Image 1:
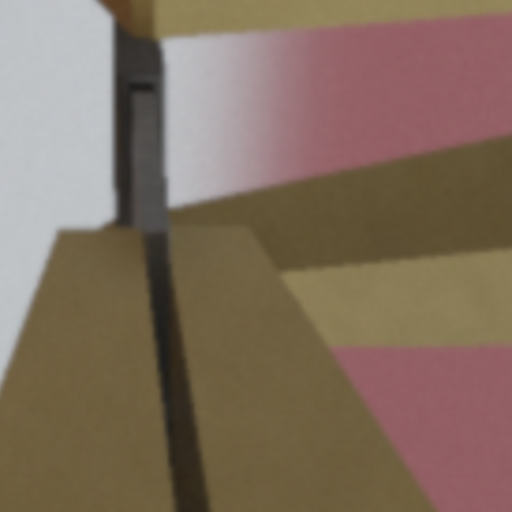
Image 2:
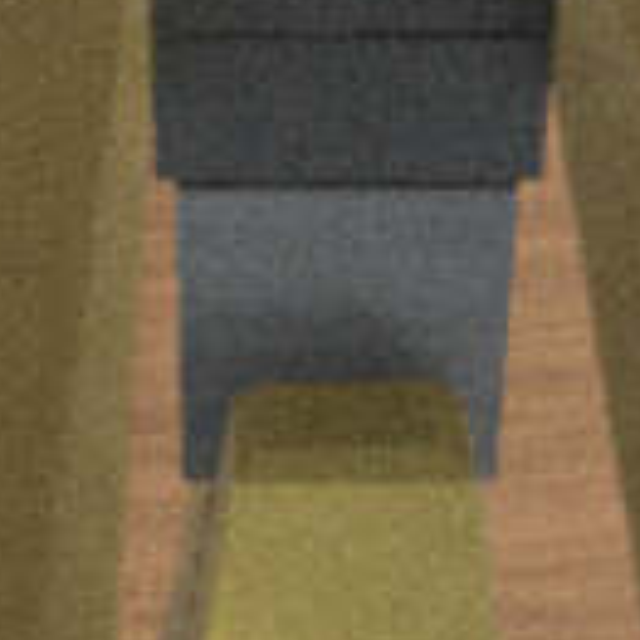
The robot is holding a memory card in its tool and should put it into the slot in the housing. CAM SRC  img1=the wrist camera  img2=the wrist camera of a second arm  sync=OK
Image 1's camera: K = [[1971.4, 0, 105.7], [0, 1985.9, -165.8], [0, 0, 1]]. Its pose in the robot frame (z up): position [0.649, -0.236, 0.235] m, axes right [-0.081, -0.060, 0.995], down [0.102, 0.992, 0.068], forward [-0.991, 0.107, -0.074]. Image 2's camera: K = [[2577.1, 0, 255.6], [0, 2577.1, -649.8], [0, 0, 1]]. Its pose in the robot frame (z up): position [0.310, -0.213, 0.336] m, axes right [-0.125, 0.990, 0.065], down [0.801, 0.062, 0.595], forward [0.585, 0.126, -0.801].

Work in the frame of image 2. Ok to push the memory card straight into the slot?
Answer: Yes. It's lined up and straight, so guide it straight in.
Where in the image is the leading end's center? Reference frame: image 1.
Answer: (143, 208)
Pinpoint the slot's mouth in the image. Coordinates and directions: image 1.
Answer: (142, 200)
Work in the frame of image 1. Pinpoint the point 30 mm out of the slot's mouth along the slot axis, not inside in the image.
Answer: (156, 345)
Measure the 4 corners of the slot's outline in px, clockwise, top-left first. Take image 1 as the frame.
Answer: (129, 82), (154, 82), (155, 314), (130, 315)
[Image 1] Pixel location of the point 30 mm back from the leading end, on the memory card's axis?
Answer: (157, 356)
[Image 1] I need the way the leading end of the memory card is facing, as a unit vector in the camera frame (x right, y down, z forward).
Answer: [-0.02, -0.22, 0.97]
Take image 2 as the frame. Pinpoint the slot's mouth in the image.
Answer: (347, 157)
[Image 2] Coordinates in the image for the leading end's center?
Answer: (347, 177)
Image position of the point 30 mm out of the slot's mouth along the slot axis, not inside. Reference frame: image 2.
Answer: (339, 436)
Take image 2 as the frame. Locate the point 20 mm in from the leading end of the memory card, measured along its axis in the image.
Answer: (341, 366)
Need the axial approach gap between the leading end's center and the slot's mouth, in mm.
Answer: 2 mm
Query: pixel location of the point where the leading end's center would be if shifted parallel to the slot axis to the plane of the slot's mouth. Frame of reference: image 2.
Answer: (347, 157)
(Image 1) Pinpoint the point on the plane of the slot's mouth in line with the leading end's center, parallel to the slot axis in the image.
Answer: (142, 200)
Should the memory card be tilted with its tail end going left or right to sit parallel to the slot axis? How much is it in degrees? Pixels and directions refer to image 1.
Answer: 0°
